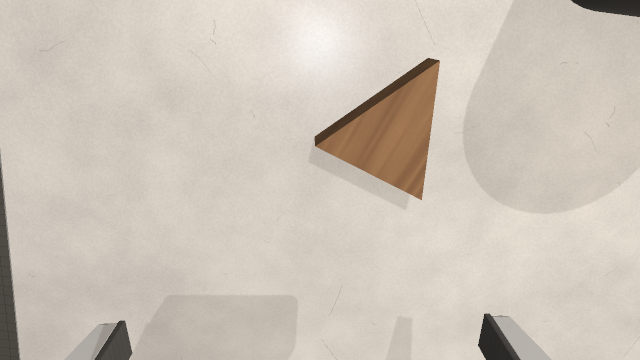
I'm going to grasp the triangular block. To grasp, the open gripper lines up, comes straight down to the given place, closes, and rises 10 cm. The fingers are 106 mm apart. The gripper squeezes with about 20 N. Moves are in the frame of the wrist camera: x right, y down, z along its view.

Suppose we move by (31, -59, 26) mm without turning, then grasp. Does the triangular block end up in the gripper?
No

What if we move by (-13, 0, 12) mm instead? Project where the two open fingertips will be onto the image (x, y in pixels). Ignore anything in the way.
(107, 322) and (427, 315)

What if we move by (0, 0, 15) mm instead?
(152, 317) and (461, 311)

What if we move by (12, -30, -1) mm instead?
(168, 236) and (520, 232)
